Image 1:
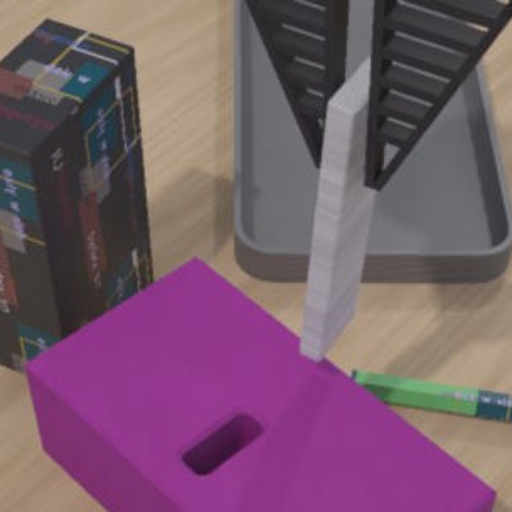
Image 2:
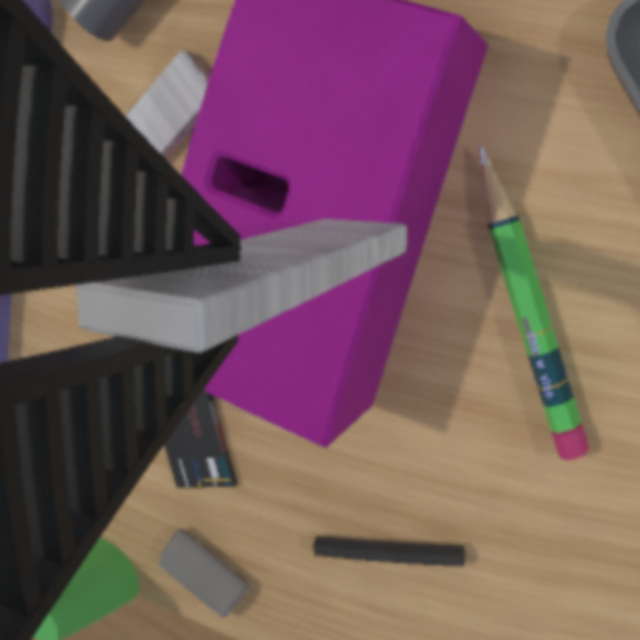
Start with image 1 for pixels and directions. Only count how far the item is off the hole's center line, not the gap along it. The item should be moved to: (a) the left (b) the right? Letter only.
a

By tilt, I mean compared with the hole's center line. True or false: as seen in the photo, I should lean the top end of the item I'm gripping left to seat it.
True

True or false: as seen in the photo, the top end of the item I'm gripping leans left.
False

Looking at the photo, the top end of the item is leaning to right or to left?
right

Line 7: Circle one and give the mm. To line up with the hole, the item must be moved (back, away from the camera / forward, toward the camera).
Forward, toward the camera, 28 mm

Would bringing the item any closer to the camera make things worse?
No

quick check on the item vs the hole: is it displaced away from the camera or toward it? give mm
away from the camera, 28 mm

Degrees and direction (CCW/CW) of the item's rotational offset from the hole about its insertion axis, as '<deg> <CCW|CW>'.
16 CCW

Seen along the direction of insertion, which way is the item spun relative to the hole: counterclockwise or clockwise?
It's spun counterclockwise.

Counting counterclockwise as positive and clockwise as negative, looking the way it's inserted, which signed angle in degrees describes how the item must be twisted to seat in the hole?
-16°

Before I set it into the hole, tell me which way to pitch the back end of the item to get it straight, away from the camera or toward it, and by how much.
Away from the camera by 2°
